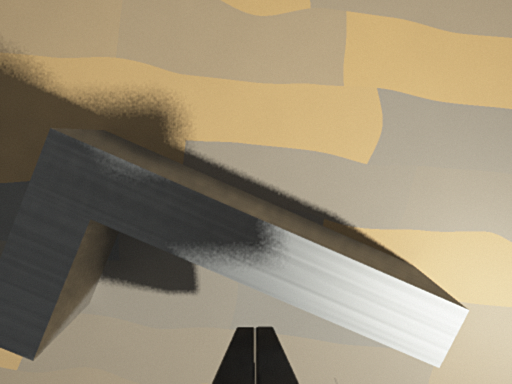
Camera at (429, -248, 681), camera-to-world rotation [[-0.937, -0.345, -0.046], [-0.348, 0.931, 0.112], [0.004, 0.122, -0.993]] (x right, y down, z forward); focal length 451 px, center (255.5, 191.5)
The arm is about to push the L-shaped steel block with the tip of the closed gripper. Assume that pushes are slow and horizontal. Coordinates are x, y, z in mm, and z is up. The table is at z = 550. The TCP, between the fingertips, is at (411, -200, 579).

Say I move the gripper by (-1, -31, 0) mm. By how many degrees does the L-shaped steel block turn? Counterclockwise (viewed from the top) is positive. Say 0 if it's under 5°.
23
